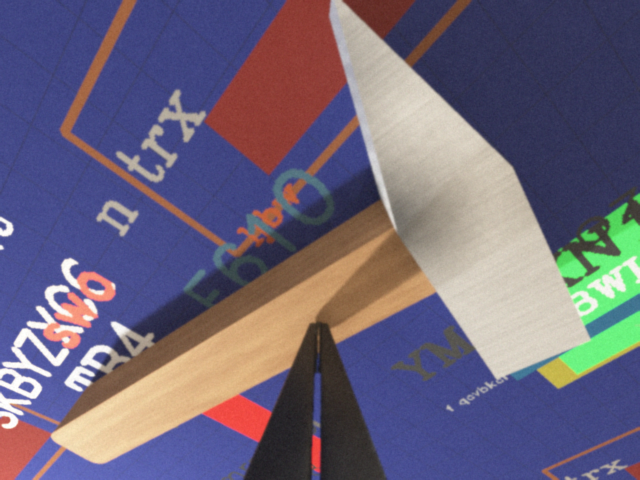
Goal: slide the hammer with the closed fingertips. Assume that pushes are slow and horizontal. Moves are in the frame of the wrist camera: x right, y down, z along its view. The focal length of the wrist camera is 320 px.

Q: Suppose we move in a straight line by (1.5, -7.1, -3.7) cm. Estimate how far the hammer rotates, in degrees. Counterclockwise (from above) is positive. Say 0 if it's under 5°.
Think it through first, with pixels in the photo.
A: The push goes from (318, 328) to (382, 64).
In the photo, it goes mostly up.
The center of mass is at (434, 245). Projected to the push's height, it's at (443, 260).
The push's line passes left of the center of mass.
Pushing up, left of the center of mass, turns it clockwise.
Answer: -9
